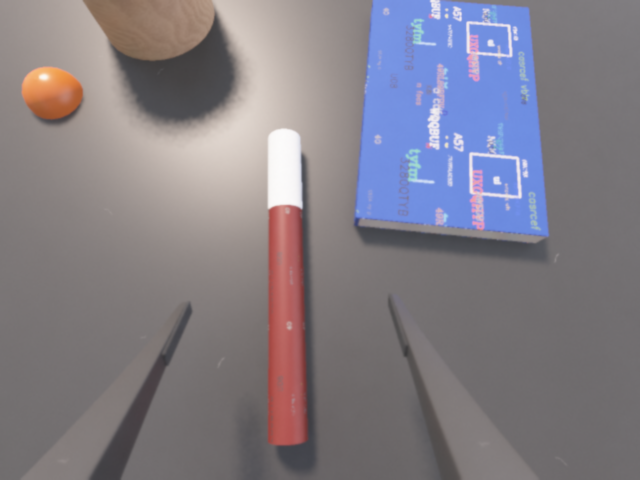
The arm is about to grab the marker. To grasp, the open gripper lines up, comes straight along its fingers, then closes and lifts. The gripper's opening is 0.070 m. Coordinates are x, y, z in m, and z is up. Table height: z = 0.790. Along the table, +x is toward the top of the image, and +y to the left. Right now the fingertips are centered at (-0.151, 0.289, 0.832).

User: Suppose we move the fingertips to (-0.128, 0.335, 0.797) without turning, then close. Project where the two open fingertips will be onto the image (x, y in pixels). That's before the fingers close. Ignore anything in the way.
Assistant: (121, 266) and (271, 261)

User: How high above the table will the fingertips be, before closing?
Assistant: 0.007 m

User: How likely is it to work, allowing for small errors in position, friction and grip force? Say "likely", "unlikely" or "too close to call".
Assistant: unlikely

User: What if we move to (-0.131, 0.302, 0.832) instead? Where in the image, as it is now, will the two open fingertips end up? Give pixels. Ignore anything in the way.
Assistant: (159, 253) and (348, 247)

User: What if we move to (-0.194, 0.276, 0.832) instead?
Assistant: (216, 441) and (433, 432)

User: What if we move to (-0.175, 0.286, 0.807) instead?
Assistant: (212, 374) and (385, 368)

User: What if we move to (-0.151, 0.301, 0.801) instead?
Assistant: (186, 315) and (346, 309)

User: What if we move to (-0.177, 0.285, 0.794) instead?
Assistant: (223, 377) and (384, 371)

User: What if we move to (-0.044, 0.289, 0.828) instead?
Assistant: (219, 70) and (373, 66)
